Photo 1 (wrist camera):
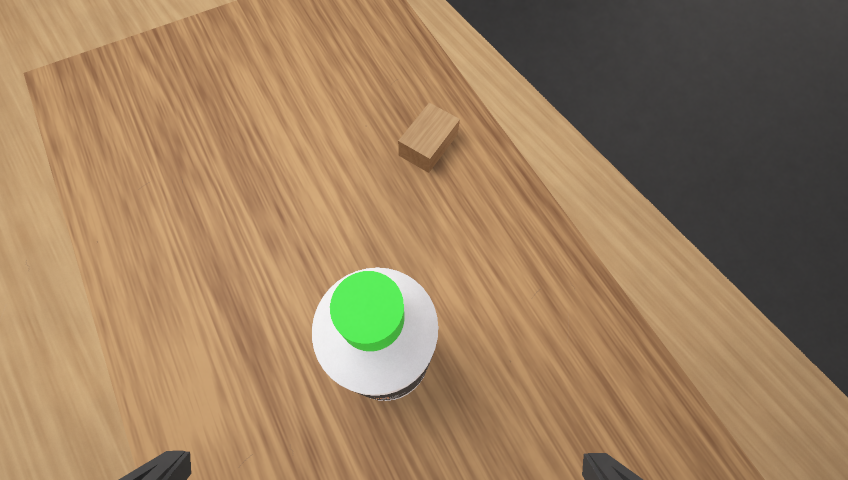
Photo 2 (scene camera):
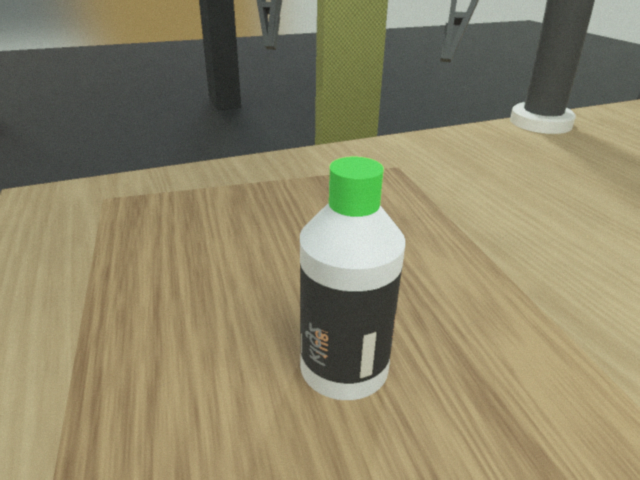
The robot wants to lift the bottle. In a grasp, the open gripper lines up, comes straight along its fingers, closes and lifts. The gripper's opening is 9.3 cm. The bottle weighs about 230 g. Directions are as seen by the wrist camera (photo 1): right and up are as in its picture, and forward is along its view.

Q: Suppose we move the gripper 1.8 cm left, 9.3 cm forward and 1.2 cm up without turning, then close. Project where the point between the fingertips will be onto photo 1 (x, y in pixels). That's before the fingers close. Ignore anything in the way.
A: [366, 330]

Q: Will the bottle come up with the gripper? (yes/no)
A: yes

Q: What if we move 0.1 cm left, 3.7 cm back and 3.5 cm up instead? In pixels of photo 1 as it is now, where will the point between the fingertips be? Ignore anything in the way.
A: [360, 362]

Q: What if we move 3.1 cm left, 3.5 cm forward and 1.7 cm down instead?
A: [302, 458]

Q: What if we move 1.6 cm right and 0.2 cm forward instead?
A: [454, 457]
